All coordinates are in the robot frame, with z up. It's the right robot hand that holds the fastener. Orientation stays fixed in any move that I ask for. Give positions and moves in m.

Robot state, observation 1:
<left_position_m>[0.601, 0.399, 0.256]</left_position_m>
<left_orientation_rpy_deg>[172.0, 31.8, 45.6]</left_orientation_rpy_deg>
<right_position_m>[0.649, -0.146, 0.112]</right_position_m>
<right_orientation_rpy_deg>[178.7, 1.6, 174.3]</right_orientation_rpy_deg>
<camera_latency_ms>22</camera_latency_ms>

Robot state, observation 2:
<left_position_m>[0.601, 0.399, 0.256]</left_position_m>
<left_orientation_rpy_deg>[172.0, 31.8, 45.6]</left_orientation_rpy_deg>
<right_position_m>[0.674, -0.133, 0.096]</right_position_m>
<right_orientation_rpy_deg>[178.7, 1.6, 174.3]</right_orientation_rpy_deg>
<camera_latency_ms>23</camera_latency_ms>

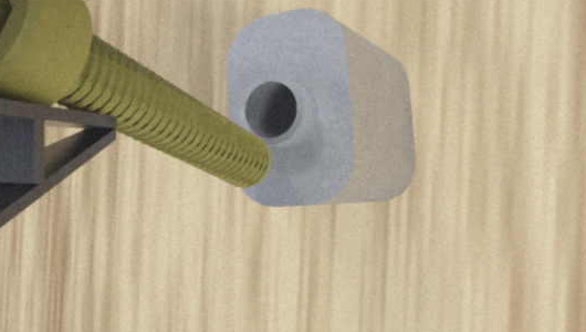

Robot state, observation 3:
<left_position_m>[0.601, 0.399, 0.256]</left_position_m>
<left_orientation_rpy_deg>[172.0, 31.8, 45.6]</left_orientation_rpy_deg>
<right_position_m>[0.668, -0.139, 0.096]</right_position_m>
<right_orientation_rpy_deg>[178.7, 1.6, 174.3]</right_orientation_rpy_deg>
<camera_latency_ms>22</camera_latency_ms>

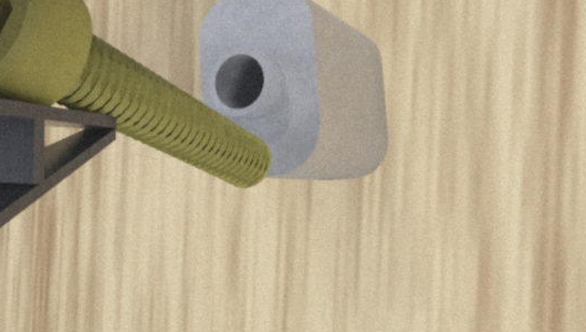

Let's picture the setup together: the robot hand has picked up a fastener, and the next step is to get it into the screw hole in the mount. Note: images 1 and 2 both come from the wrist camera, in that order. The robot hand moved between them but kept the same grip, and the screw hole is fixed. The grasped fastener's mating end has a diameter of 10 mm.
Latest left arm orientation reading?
[172.0, 31.8, 45.6]

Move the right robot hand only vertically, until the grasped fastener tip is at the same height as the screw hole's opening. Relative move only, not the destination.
[0.000, 0.000, -0.003]

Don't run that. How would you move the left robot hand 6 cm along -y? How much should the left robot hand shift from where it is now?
[0.000, -0.060, 0.000]
